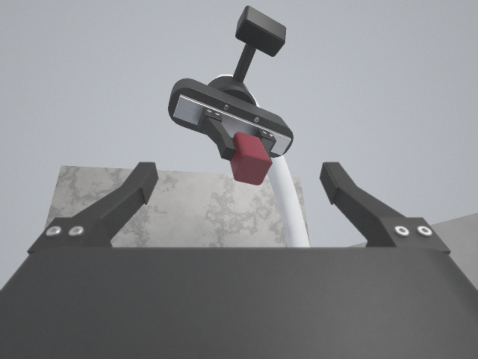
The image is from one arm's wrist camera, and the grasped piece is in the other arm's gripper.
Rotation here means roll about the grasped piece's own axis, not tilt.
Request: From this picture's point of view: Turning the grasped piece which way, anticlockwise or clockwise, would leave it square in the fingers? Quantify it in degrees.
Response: 4.2° clockwise

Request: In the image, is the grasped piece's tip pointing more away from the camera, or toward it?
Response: toward
